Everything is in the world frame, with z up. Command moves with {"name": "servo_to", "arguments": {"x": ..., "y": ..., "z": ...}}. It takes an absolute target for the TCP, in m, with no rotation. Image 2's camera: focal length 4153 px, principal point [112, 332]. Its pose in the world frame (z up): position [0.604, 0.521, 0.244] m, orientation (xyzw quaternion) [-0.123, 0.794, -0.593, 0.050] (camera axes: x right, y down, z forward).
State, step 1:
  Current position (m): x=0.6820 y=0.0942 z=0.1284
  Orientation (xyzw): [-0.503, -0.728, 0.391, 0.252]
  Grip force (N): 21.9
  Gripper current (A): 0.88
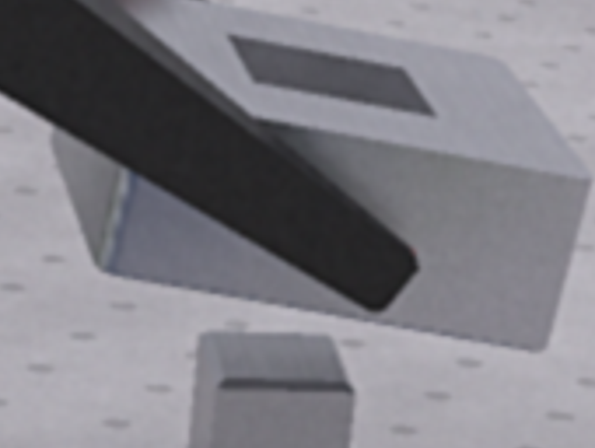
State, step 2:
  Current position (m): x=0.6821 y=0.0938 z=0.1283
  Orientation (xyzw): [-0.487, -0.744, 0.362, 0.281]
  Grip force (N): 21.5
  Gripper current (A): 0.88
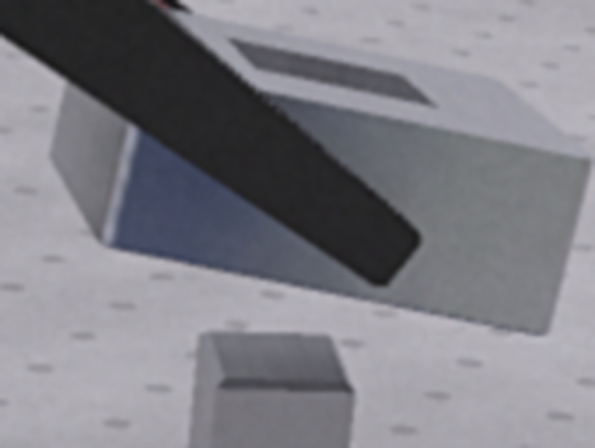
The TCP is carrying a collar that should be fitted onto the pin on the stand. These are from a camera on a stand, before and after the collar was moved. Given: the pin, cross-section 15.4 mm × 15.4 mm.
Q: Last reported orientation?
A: [-0.487, -0.744, 0.362, 0.281]
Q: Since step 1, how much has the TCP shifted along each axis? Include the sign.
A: x=0.0001 y=-0.0004 z=-0.0001
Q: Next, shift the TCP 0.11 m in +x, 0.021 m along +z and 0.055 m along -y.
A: {"name": "servo_to", "arguments": {"x": 0.7921, "y": 0.0388, "z": 0.1493}}
